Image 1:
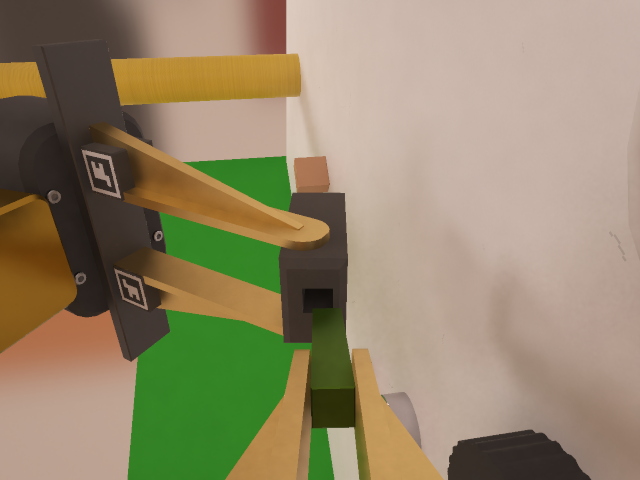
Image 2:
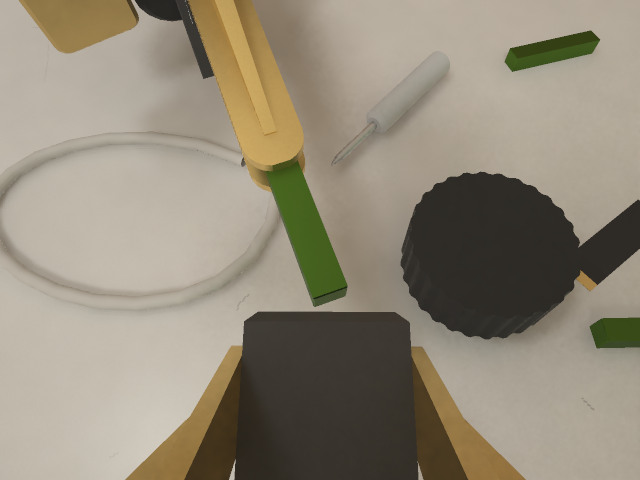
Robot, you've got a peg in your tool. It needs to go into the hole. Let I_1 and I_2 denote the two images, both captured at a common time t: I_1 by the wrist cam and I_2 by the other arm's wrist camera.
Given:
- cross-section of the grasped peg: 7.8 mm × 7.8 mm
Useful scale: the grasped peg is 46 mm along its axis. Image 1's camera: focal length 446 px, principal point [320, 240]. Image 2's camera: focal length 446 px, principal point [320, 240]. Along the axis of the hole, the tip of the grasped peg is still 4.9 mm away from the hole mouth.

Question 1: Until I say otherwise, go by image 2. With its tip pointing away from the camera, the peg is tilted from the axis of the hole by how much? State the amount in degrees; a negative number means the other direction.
-2

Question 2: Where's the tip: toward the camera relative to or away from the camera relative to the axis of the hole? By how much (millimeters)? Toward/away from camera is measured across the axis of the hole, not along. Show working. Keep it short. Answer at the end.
Image 2: tip at [330, 297], hole at [314, 318]
Image 1: tip at [327, 321], hole at [317, 301]
Let g be the gap along the axis, d the offset away from image 2's camera, and s the offset to the right in image 2
s ≈ 3.3 mm
In image 2 it looks 4.5 mm out along the axis: 0.99 g - 0.15 d = 4.5
In image 1 it looks 3.0 mm across the axis (right is positive): 1.0 d + 0.06 s = 3.0
Solving: g = 5.0 mm, d = 2.8 mm
Answer: 2.8 mm away

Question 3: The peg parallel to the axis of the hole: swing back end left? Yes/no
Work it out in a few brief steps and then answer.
Tip at [330, 297]
30 mm back along its center line: [287, 183]
If it were straight, that would be at [330, 173]
The difference has a component of 43.5 px left
At about 4.17 px/mm, that's 43.5 / 4.17 = 10.4 mm
Its back end leans asin(10.4 / 30) = 20° that way, so its tip points right
Answer: No

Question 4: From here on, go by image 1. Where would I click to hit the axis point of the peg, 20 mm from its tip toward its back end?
[329, 350]

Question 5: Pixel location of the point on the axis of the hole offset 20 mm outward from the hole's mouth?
[314, 350]

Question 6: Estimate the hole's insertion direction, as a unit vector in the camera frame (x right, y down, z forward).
[0.03, -0.49, 0.87]

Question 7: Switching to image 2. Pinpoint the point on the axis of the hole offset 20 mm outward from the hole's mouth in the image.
[315, 228]

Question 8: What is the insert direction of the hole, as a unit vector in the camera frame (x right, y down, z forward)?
[-0.01, 0.95, -0.32]

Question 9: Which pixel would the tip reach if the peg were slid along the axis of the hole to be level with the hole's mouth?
[330, 320]

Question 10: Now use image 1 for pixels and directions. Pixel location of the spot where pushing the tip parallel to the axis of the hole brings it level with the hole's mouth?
[327, 310]
